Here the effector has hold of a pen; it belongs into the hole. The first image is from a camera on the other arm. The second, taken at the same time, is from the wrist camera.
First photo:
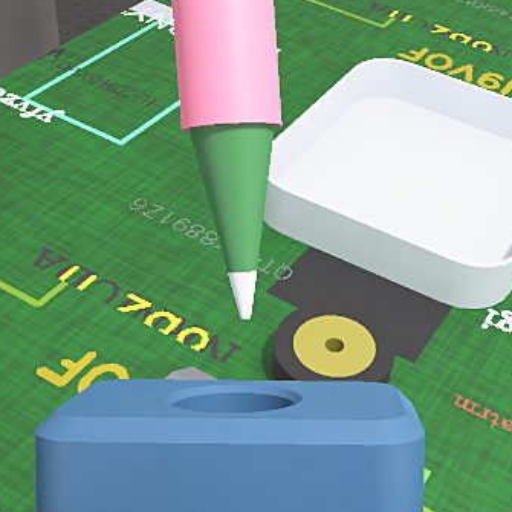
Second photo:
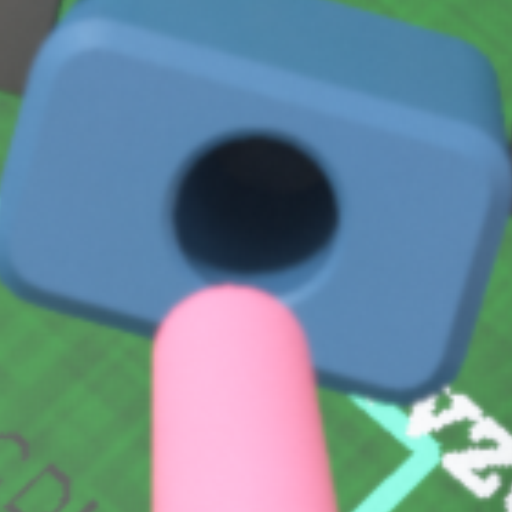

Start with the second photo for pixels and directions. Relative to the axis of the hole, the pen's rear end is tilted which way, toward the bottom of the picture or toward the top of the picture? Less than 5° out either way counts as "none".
none

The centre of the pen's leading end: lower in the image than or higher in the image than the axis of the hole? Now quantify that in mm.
lower, 4 mm

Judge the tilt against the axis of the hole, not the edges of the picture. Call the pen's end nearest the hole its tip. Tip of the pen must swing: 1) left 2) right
2

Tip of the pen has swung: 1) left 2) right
1
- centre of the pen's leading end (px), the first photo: (245, 318)
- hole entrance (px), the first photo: (234, 397)
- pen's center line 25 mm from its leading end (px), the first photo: (228, 71)
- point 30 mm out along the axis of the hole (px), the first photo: (235, 88)
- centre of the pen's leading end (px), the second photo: (224, 295)
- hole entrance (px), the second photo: (255, 220)
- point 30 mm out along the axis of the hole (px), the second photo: (234, 311)
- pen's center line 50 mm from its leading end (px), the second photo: (243, 499)
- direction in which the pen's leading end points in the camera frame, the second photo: [-0.10, -0.22, 0.97]
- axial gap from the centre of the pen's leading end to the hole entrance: 7 mm
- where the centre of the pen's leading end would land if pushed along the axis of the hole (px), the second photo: (230, 273)
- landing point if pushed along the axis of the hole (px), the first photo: (245, 389)
